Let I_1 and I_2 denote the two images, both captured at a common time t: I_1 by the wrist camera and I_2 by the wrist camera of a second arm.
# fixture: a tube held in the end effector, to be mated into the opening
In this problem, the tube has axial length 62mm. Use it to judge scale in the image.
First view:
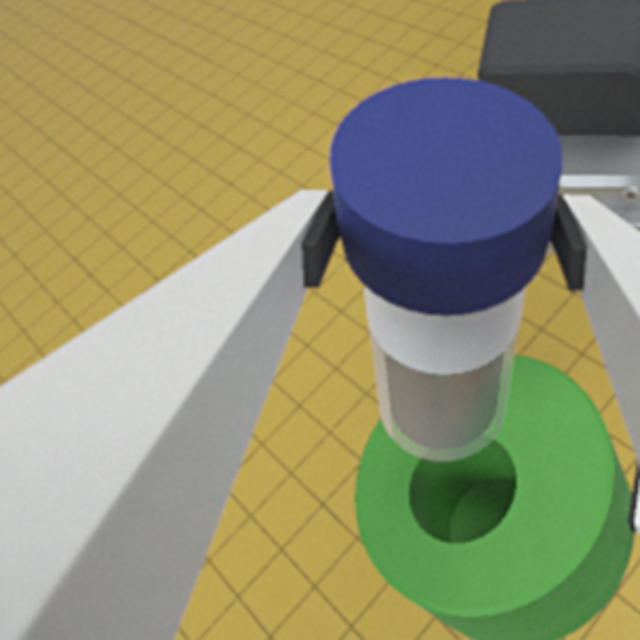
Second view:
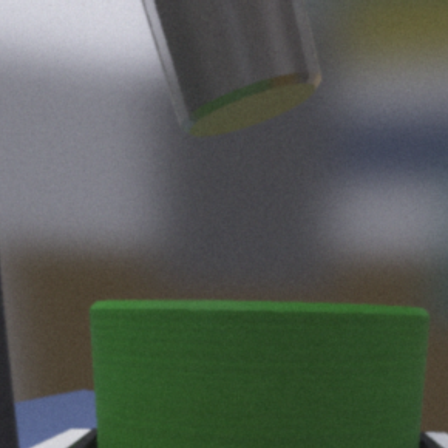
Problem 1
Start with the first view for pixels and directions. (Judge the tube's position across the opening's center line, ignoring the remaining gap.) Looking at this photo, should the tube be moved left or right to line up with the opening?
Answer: It should be moved left.

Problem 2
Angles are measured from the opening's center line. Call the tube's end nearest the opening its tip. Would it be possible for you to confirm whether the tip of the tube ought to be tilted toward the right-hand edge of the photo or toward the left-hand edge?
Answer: It ought to be tilted toward the right-hand edge.

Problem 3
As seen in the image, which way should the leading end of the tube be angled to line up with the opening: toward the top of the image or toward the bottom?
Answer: top

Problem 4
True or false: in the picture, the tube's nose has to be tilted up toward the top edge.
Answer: True

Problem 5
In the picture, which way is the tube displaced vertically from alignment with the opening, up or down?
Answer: Up
